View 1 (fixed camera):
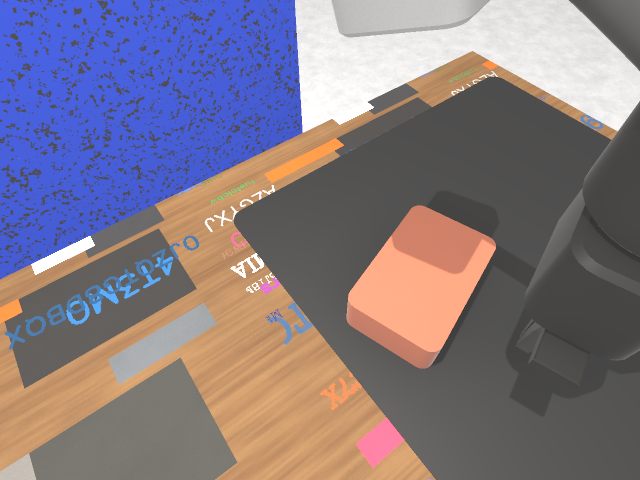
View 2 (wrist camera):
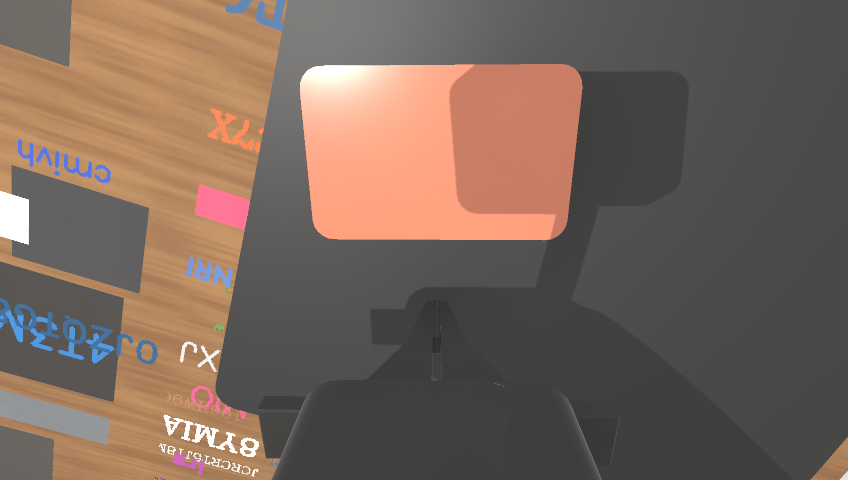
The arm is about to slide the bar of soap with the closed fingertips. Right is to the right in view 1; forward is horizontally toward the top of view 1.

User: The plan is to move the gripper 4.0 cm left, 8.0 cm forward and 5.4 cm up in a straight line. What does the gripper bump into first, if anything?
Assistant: Nothing
